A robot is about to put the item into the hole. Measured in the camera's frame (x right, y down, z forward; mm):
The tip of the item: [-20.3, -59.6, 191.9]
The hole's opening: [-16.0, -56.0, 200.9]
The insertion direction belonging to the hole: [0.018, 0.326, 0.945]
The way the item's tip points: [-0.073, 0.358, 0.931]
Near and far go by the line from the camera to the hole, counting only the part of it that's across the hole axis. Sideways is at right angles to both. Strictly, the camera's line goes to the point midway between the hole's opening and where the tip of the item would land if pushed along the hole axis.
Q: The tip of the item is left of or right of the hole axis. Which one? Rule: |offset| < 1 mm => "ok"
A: Left

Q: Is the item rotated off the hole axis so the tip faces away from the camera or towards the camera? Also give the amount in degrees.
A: Towards, 1°

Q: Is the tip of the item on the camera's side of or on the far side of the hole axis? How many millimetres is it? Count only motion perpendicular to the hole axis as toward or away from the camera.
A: Far side, 1 mm

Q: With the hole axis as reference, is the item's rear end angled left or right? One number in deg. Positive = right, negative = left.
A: 5
